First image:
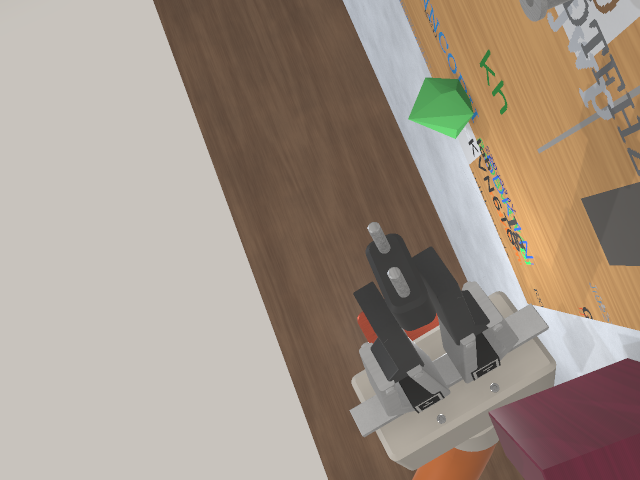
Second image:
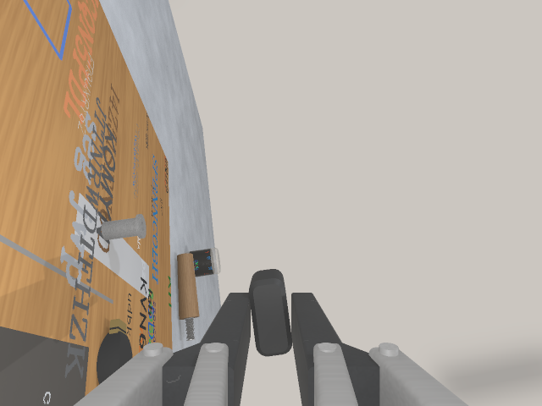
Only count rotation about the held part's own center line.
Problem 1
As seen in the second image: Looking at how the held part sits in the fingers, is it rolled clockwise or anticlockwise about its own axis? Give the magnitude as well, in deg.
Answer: 7° anticlockwise
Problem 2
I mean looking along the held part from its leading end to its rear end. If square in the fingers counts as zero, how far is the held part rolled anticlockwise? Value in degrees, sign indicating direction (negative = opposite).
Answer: -7
